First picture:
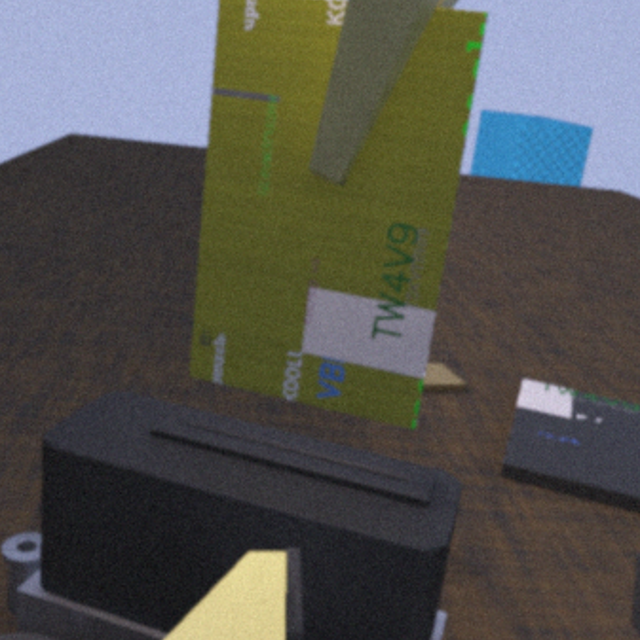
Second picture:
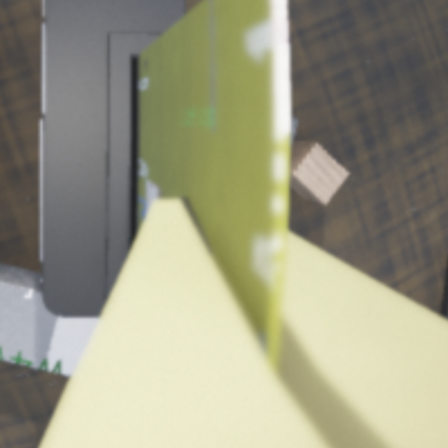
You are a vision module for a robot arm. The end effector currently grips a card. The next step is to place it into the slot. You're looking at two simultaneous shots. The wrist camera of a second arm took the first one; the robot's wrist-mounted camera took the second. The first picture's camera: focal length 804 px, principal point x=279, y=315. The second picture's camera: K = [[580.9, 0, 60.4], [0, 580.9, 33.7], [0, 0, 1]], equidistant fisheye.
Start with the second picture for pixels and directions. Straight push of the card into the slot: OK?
Yes. It's lined up and straight, so push it straight in.
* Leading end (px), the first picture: x=298, y=401
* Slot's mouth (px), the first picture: x=291, y=449
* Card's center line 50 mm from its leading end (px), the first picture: x=325, y=183
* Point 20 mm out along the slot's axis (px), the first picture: x=301, y=369
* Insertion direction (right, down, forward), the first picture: [-0.11, 0.95, 0.30]
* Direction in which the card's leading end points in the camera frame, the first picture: [-0.11, 0.95, 0.30]
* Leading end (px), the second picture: x=141, y=174
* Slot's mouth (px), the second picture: x=135, y=168
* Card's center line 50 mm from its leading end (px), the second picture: x=187, y=213
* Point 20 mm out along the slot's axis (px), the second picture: x=146, y=178
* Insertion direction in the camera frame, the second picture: [0.01, 0.13, 0.99]
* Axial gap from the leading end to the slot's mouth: 12.2 mm
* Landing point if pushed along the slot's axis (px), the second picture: x=135, y=169
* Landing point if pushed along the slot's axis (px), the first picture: x=292, y=449
